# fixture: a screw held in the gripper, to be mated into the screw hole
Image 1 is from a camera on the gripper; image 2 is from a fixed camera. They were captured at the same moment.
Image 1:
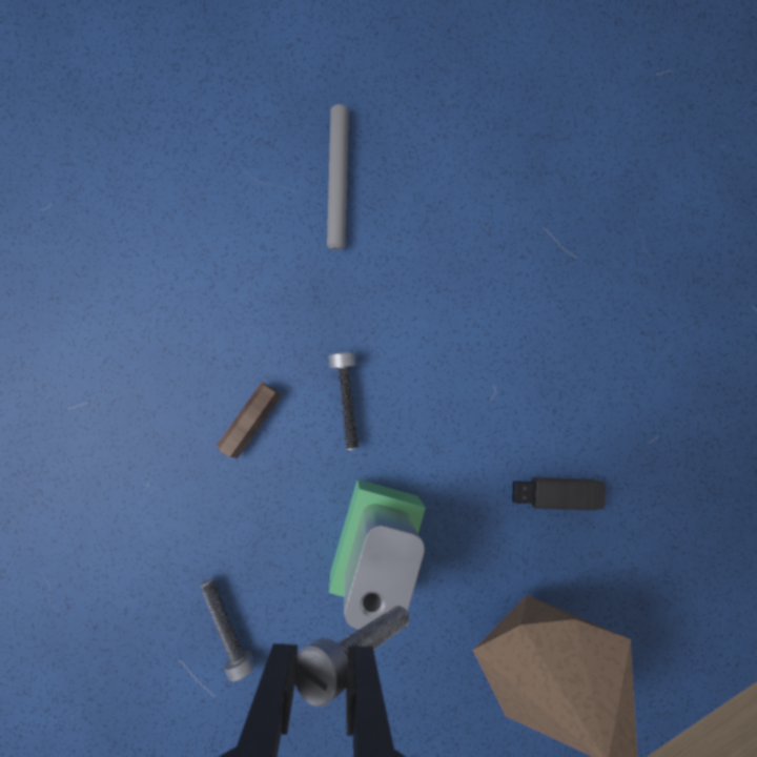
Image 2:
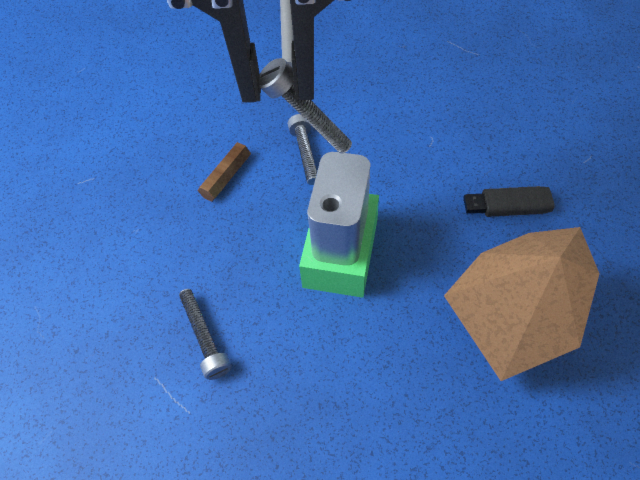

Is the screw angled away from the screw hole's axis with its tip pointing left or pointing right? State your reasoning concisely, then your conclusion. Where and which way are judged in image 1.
Tip at (400, 616)
50 mm back along its center line: (320, 671)
If it were straight, that would be at (423, 707)
The difference has a component of 97.0 px left
At about 3.66 px/mm, that's 97.0 / 3.66 = 26.5 mm
Its rear end leans asin(26.5 / 50) = 32° that way, so its tip points right
Final answer: right
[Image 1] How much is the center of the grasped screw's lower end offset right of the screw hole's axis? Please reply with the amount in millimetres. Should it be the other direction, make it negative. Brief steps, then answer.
Tip at (400, 616), screw hole at (372, 604)
Gap along the axis ≈ 30.7 mm
Pushed straight in, it lands at (391, 582)
Its miss has a component of 23.3 px right
Scale that way ≈ 2.3 px/mm
Offset = 23.3 / 2.3 = 10.1 mm
Final answer: 10.1
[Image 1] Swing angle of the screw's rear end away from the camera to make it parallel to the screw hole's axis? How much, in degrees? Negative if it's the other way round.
14
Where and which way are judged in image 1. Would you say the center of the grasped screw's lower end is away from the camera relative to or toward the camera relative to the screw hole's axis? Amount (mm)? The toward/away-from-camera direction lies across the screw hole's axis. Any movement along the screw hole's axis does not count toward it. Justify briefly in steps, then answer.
Image 1: tip at (400, 616), screw hole at (372, 604)
Image 2: tip at (345, 146), screw hole at (330, 203)
Let g be the gap along the axis, d the offset away from image 1's camera, and s the offset to the right in image 1
s ≈ 10.1 mm
In image 1 it looks 5.7 mm out along the axis: 0.42 g + 0.91 d - 0.05 s = 5.7
In image 2 it looks 25.8 mm out along the axis: 0.58 g - 0.79 d + 0.2 s = 25.8
Solving: g = 30.9 mm, d = -7.4 mm
Final answer: toward, 7.4 mm
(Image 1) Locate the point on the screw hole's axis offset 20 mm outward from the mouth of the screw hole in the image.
(375, 627)
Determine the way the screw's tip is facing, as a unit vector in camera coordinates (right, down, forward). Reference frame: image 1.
[0.50, 0.12, 0.86]
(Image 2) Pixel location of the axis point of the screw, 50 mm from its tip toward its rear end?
(275, 77)
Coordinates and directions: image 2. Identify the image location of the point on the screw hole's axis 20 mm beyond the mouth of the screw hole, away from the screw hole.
(329, 178)
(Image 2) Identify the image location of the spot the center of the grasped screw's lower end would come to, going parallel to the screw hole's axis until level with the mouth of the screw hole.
(345, 186)
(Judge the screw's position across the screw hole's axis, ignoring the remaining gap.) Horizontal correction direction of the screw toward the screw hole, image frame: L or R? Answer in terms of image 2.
L
